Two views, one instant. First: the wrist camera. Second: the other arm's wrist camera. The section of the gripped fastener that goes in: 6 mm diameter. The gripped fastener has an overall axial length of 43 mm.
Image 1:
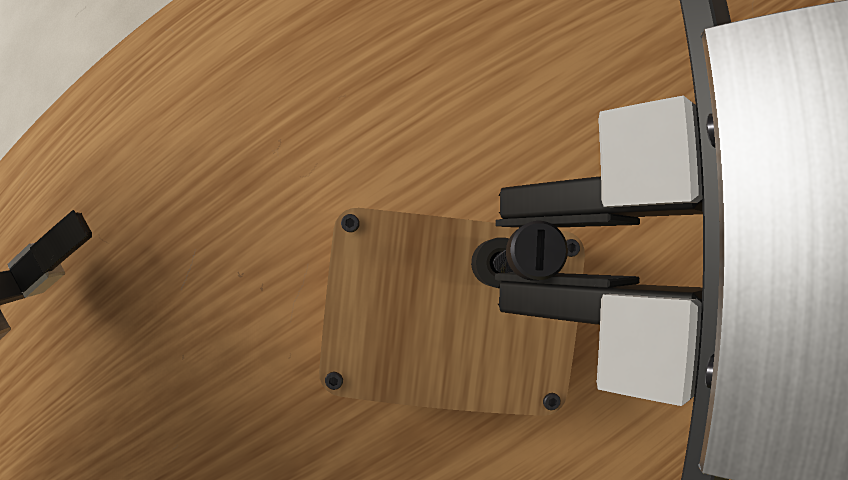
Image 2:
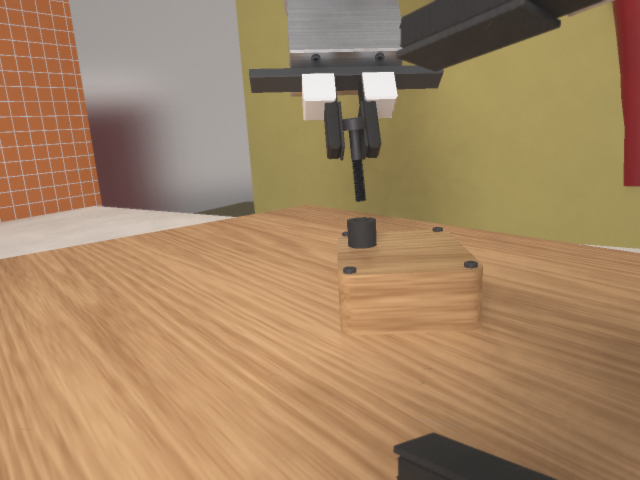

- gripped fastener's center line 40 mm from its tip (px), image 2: (353, 123)
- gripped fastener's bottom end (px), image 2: (360, 200)
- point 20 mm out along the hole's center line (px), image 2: (359, 182)
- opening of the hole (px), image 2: (361, 219)
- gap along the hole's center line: 10 mm
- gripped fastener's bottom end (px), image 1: (503, 262)
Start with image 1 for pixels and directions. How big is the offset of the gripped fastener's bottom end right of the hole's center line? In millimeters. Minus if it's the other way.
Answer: -1
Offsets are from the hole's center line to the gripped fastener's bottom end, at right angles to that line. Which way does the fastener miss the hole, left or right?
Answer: left
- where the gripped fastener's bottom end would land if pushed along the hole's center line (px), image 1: (497, 262)
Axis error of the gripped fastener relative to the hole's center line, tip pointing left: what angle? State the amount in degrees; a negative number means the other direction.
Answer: -0.4
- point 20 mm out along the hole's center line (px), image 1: (514, 262)
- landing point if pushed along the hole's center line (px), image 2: (361, 220)
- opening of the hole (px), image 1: (501, 262)
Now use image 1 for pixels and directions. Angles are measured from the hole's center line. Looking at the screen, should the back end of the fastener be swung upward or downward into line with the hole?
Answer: downward
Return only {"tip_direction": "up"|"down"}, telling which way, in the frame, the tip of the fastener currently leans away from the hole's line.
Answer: {"tip_direction": "down"}
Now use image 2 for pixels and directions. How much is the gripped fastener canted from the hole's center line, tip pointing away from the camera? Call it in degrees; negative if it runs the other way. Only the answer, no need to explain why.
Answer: 0.8
